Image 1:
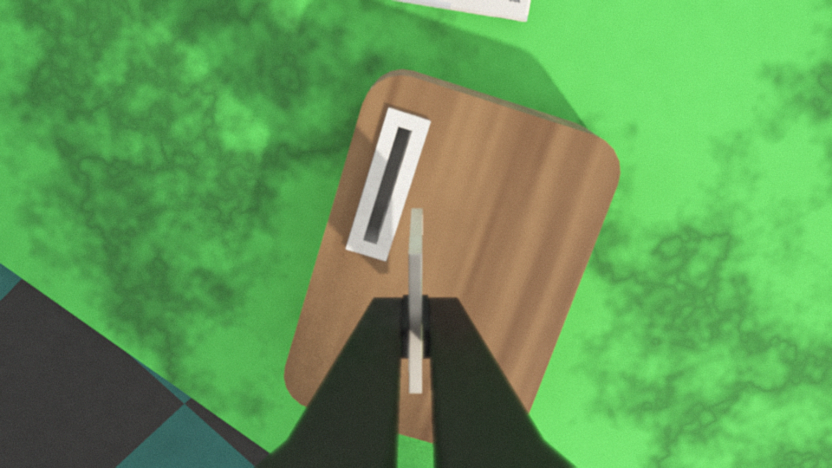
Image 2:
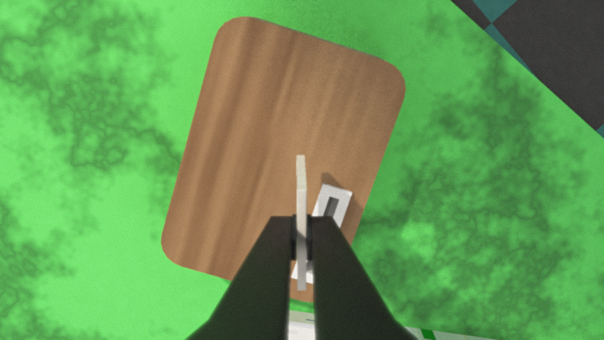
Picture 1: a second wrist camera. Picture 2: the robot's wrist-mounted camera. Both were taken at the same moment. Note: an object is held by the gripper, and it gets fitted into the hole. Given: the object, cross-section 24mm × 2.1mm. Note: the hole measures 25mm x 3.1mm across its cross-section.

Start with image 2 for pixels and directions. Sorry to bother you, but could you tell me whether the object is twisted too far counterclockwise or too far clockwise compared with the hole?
Counterclockwise
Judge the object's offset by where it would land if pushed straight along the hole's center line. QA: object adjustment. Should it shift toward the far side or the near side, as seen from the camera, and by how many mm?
Far side, 15 mm
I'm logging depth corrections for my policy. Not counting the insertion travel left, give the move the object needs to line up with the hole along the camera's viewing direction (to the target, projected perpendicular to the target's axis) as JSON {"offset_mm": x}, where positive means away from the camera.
{"offset_mm": 15}
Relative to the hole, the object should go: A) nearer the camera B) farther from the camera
B
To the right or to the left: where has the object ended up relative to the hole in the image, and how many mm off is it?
To the left, 5 mm
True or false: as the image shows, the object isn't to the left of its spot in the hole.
False
